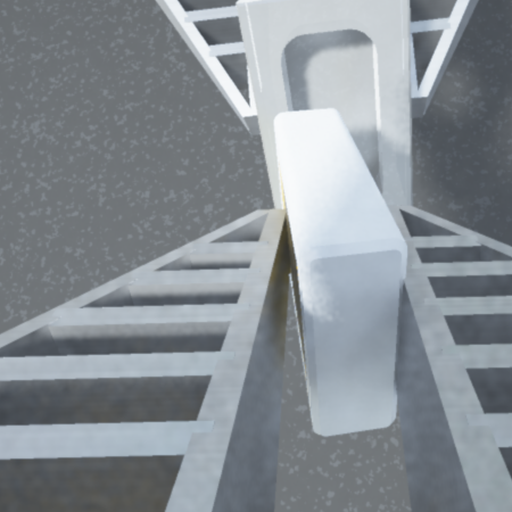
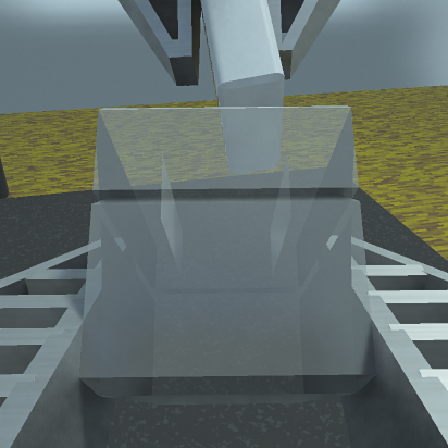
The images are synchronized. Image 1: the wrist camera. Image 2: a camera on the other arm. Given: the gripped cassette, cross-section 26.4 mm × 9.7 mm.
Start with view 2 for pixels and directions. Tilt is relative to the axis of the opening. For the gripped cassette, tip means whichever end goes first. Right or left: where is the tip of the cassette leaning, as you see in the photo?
right
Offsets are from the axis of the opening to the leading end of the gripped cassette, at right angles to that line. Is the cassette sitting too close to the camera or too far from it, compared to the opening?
Too far
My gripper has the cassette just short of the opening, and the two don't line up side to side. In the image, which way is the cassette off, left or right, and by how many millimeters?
Right, 5 mm
